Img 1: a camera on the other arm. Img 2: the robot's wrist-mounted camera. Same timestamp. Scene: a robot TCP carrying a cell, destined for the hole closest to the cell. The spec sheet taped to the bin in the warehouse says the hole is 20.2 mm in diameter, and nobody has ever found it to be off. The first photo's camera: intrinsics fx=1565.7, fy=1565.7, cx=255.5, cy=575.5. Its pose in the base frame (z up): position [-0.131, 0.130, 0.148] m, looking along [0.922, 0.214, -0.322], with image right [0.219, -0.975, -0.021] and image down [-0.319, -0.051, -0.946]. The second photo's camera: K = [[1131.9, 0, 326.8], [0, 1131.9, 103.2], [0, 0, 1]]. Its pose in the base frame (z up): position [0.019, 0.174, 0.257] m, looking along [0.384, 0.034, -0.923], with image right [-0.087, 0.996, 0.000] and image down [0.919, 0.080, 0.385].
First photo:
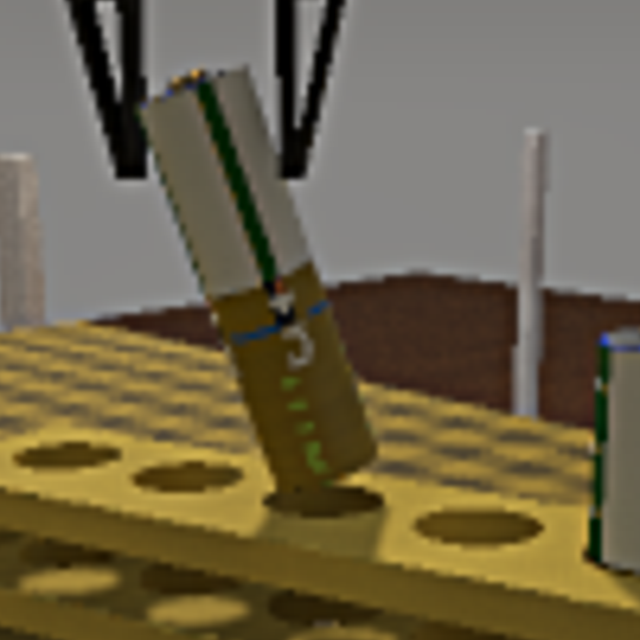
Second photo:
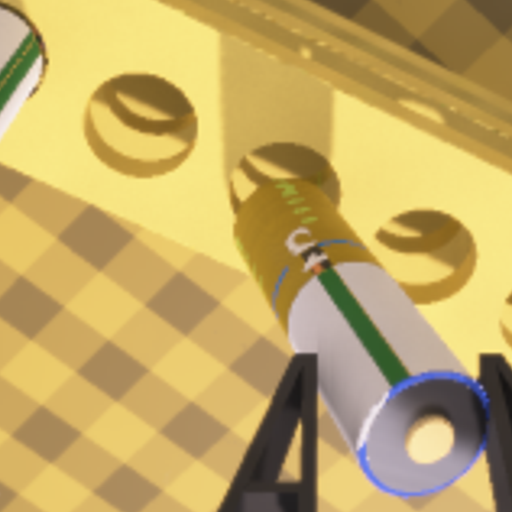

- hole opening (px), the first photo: (323, 500)
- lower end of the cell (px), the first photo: (327, 469)
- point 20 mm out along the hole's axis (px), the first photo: (322, 379)
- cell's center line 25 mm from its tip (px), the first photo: (277, 328)
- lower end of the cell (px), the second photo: (283, 224)
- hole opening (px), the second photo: (284, 193)
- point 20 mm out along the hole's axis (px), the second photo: (280, 249)
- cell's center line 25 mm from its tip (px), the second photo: (327, 289)
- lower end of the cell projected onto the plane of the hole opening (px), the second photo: (283, 214)
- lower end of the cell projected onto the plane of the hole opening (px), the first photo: (327, 493)

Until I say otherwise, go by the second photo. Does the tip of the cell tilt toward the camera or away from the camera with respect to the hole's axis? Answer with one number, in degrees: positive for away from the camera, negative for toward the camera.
5

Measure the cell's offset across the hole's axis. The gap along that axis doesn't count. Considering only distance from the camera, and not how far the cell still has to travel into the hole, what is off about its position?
It is too far from the camera

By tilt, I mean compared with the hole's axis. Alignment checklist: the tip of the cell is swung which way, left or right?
left

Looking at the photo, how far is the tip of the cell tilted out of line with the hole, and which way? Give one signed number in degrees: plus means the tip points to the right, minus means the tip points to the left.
-18°

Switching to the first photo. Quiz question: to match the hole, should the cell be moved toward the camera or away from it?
Toward it

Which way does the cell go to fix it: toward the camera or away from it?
Toward the camera, 4.1 mm.
